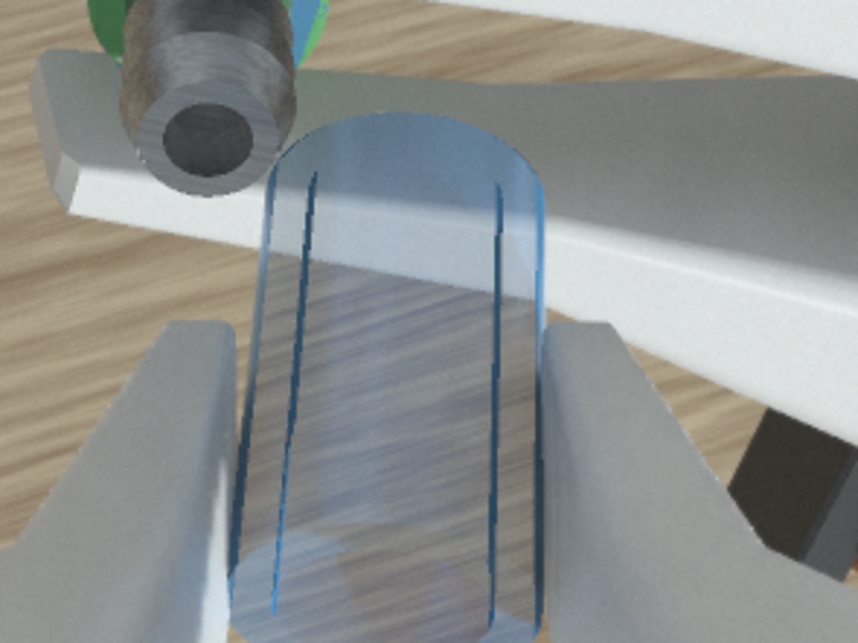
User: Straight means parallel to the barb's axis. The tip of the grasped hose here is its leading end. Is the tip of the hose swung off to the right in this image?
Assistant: Yes.

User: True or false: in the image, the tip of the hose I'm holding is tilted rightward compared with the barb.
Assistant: True

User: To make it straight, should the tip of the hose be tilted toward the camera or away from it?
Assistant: The tip should be tilted 14° away from the camera.

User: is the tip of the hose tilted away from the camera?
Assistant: no

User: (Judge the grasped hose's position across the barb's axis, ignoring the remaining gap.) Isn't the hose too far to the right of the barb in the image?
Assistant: Yes

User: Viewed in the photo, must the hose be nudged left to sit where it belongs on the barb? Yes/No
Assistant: Yes

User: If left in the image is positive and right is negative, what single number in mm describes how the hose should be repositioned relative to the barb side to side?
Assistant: +12.2 mm
